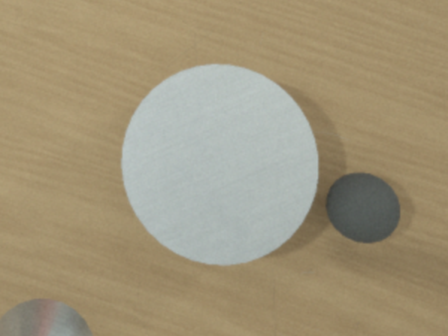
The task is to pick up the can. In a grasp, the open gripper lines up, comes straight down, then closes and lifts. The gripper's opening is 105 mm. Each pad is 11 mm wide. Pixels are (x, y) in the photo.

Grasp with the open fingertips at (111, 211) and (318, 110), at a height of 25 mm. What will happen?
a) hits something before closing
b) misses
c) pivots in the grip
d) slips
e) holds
e
